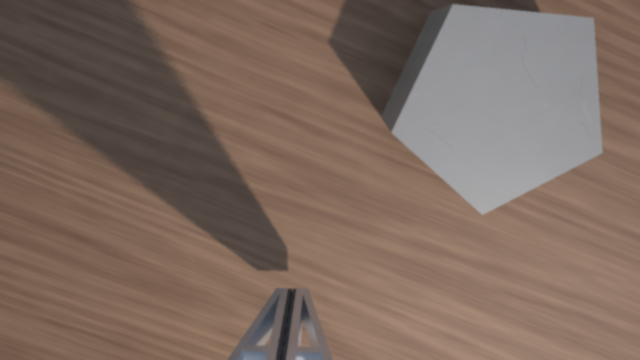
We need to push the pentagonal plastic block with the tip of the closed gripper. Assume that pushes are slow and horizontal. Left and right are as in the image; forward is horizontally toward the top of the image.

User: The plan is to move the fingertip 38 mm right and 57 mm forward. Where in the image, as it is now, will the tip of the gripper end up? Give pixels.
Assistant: (438, 101)

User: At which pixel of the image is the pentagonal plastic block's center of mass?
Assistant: (487, 102)

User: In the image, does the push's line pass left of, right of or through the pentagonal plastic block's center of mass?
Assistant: Left of it

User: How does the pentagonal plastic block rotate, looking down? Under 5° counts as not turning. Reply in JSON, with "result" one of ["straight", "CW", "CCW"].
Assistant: {"result": "CW"}
